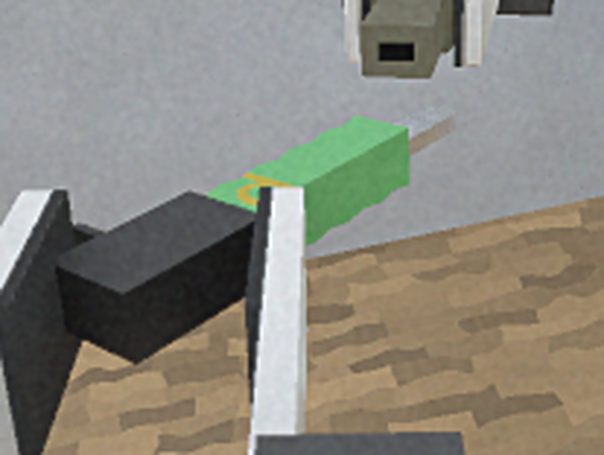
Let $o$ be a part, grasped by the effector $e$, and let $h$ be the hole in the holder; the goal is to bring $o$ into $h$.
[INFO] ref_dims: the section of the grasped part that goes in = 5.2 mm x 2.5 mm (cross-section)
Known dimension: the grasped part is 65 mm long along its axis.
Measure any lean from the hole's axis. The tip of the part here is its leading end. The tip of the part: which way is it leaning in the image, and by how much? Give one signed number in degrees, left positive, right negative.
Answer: -25.0°

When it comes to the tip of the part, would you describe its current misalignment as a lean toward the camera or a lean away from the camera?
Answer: Toward

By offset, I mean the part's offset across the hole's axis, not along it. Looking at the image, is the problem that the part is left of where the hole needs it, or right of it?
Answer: It's right of it.

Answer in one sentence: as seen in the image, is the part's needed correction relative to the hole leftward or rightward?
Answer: Its needed correction is leftward.

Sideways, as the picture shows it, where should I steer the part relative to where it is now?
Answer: Further left
